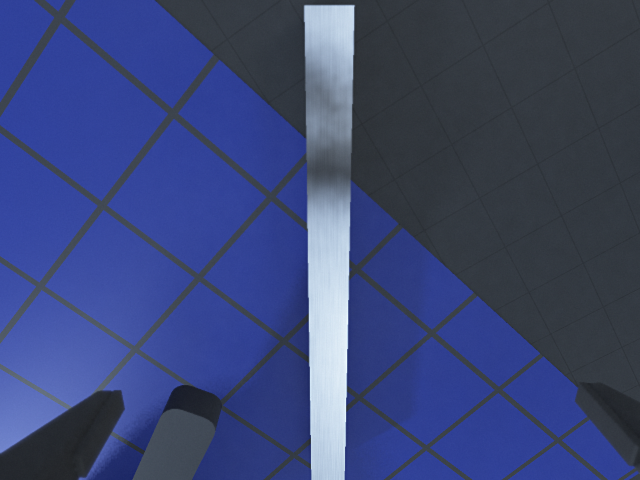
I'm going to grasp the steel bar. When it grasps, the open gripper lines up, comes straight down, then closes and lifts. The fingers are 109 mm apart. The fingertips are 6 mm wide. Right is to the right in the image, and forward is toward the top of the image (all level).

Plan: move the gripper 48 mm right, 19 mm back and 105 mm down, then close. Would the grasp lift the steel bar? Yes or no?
No
